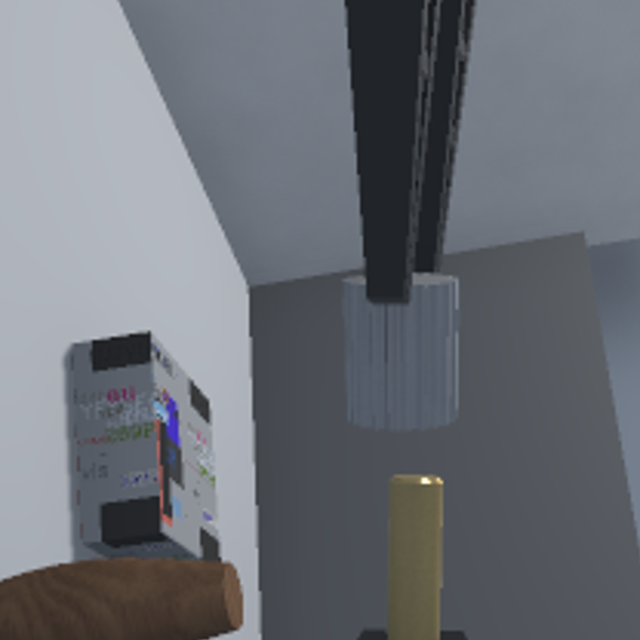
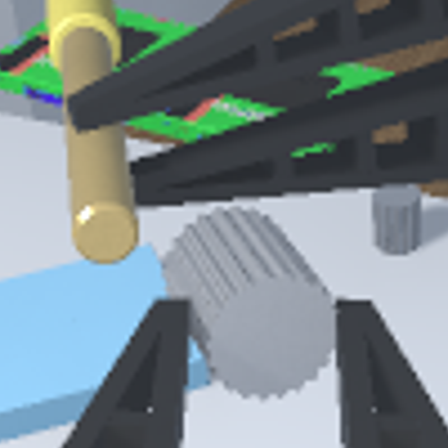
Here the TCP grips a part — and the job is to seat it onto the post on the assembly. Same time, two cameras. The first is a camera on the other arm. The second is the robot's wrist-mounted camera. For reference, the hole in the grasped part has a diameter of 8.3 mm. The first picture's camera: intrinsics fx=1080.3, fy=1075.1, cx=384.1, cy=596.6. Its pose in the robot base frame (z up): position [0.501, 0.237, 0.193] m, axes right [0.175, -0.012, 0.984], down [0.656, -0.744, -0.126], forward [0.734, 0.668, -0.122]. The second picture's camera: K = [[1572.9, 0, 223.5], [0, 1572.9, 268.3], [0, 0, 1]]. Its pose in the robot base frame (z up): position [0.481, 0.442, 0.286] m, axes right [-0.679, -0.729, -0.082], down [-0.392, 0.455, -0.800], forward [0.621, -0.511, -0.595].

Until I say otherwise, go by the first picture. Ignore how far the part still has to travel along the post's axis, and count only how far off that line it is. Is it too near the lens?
Yes
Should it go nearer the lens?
No
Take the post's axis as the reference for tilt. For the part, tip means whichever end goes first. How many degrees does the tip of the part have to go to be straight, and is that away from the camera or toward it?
10°, toward the camera
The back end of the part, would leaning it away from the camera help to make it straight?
Yes
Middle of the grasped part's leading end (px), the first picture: (401, 417)
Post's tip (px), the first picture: (416, 476)
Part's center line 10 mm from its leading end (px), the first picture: (401, 341)
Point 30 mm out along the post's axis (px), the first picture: (420, 263)
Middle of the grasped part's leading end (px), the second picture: (225, 265)
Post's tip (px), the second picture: (106, 236)
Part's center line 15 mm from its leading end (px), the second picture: (266, 325)
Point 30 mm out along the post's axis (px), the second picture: (120, 363)
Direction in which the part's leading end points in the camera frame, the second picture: [-0.28, -0.42, 0.86]
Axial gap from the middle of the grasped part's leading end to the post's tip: 9.4 mm
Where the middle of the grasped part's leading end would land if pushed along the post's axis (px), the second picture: (216, 230)
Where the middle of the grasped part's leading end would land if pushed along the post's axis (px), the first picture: (400, 487)
